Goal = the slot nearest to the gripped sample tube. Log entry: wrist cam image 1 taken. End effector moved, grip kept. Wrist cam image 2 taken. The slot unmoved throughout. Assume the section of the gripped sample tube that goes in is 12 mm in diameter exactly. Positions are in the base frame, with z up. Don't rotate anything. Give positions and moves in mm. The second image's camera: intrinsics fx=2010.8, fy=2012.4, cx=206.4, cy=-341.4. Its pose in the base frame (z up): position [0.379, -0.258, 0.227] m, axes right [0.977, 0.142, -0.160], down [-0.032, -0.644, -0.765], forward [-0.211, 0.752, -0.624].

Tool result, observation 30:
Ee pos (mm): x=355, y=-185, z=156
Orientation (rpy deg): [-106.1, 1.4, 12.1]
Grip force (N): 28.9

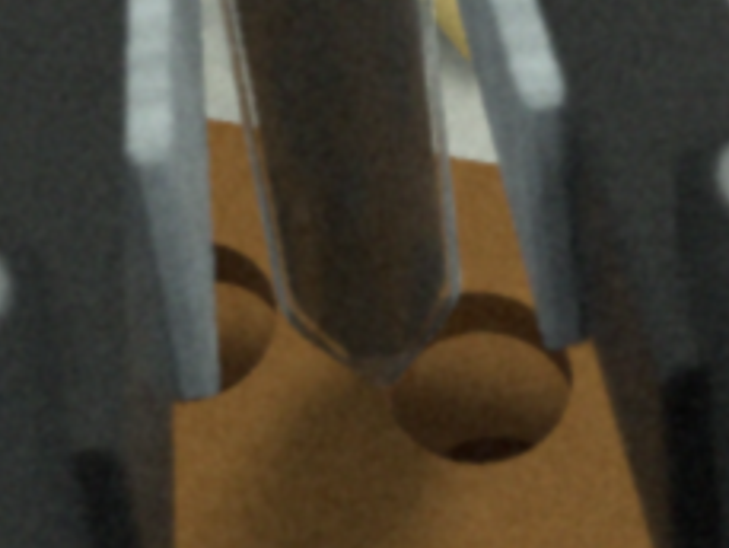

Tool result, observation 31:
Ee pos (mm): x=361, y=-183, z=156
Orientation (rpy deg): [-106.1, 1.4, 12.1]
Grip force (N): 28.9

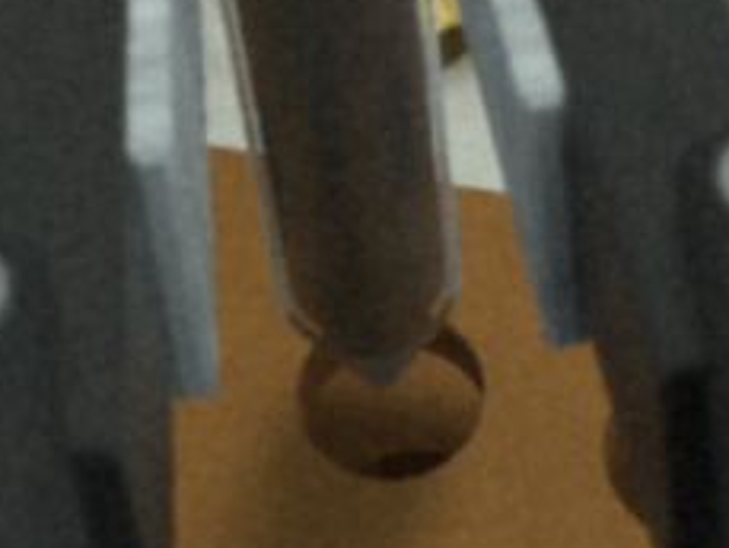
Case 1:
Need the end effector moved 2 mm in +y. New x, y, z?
x=361, y=-181, z=156

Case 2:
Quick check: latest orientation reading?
[-106.1, 1.4, 12.1]
